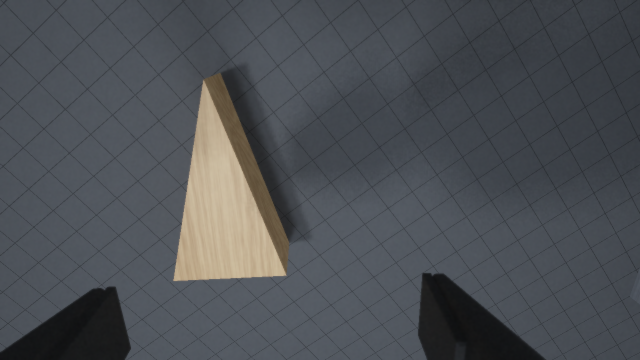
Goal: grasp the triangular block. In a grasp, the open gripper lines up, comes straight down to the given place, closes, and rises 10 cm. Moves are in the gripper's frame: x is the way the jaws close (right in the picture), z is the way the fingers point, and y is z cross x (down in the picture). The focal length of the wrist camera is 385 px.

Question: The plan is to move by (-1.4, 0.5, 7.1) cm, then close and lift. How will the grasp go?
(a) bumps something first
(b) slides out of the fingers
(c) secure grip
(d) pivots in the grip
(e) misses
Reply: c

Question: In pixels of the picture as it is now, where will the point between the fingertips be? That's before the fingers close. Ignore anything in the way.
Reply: (253, 206)
